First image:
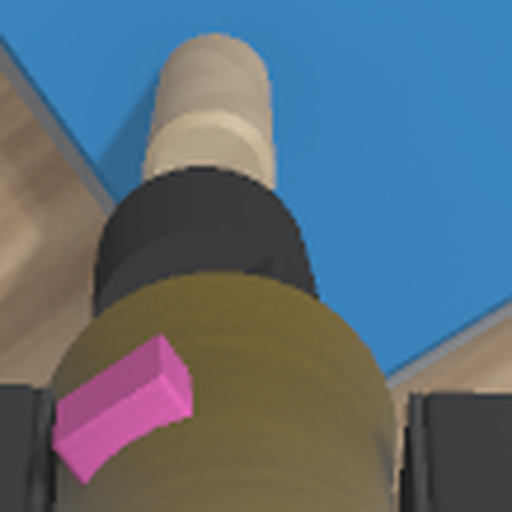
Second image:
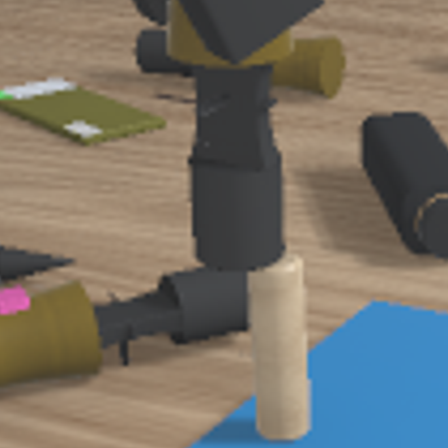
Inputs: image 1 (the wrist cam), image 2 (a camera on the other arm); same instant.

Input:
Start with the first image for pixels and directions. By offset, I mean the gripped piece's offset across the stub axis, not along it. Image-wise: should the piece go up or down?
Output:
Up
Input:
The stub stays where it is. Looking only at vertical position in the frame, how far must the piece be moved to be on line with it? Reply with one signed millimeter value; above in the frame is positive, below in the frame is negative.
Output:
+5.6 mm
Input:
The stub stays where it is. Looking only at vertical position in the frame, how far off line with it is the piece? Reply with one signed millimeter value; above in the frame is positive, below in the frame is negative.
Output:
-5.6 mm
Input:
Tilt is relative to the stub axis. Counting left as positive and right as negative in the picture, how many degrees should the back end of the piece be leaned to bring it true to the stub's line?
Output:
2.5°
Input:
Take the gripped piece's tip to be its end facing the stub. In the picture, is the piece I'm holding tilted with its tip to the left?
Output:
Yes
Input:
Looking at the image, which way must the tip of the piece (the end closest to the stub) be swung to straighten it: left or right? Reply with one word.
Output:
right
